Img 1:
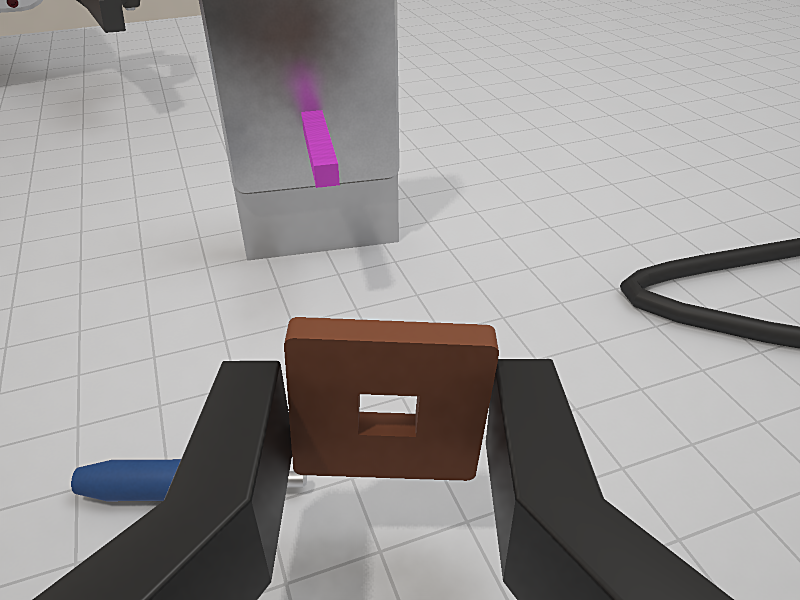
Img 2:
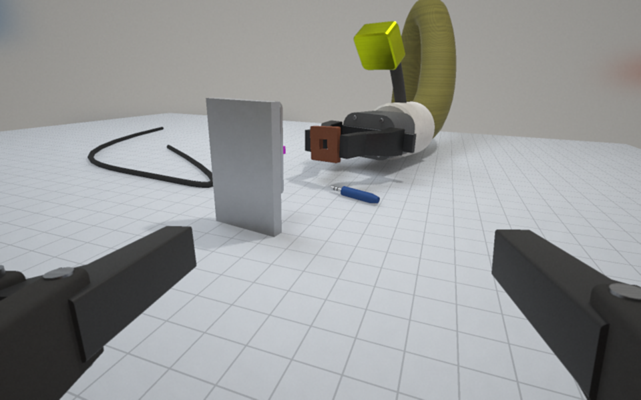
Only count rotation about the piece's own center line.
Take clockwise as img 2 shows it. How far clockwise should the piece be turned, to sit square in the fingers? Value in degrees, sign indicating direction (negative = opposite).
+4
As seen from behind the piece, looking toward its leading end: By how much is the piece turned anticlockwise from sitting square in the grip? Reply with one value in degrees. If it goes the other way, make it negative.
-4
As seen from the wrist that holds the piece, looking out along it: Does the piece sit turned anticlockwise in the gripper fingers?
No
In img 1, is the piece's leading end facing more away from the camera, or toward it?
Away
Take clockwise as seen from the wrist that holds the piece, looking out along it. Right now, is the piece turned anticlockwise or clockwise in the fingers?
Clockwise
